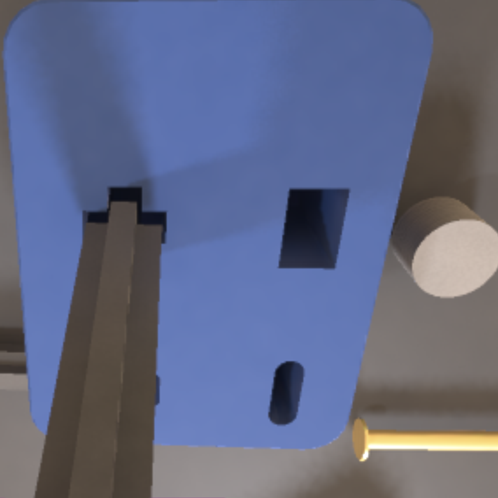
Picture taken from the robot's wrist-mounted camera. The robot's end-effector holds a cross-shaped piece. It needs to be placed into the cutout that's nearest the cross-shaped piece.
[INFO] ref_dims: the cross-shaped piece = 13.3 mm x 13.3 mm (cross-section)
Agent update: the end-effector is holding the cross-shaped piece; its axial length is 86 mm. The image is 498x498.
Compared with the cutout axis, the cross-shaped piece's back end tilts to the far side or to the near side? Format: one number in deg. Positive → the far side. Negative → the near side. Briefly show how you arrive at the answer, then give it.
If it were straight, the cross-shaped piece would be seen about 22° from end-on
It's seen about 34° from end-on
Its back end leans 34 - 22 = 12° to the far side, so its leading end points to the near side
Answer: 12
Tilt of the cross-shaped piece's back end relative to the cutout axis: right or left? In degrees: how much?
left, 1 degree
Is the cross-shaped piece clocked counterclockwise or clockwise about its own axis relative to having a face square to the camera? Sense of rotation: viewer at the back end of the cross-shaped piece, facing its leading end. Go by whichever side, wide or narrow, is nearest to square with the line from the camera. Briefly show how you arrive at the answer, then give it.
Across its leading end, its midline runs from [86, 233] to [161, 236]
Square to the camera, that would run from [86, 230] to [161, 238]
So it's rolled about 5° counterclockwise
Answer: counterclockwise
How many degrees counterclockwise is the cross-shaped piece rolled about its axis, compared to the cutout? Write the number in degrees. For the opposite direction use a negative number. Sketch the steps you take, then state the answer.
Across its leading end, its midline runs from [86, 233] to [161, 236]
Matched to the cutout, that would run from [86, 233] to [161, 235]
So it's rolled about 1° clockwise
Answer: -1
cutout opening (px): [124, 227]
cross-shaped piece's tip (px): [123, 234]
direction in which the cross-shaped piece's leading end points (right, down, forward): [0.10, -0.67, 0.73]
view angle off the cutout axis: 22 degrees
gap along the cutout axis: 3.1 mm
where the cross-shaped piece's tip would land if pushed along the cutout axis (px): [124, 228]
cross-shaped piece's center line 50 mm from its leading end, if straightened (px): [112, 403]
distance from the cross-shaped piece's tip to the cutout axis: 0.1 mm
